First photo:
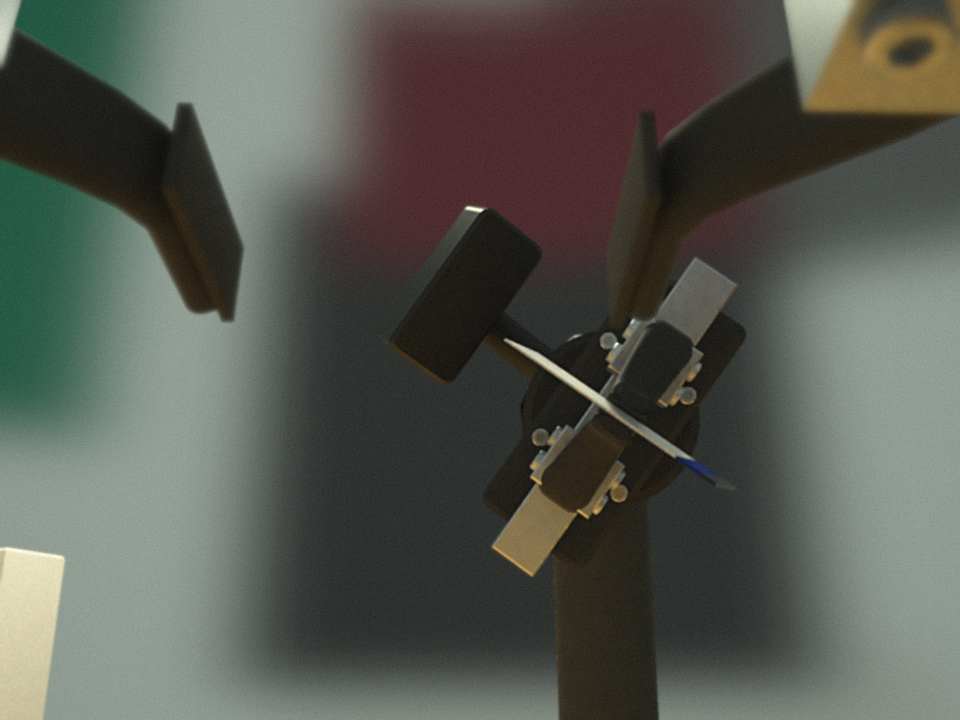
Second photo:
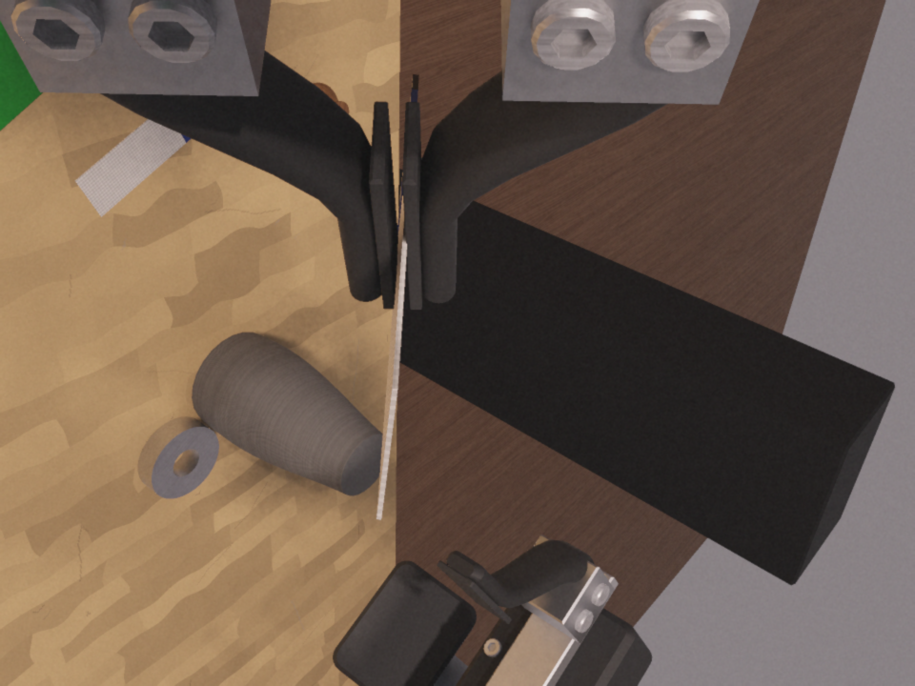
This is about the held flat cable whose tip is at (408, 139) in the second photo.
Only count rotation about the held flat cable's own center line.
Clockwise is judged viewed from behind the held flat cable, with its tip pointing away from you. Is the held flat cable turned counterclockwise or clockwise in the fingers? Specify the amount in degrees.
Clockwise, 6.4°

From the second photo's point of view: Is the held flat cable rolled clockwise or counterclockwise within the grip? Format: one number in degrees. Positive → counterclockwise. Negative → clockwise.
-6.4

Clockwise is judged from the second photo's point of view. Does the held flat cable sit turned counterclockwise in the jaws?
No

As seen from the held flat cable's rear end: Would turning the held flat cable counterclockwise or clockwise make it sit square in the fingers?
Counterclockwise
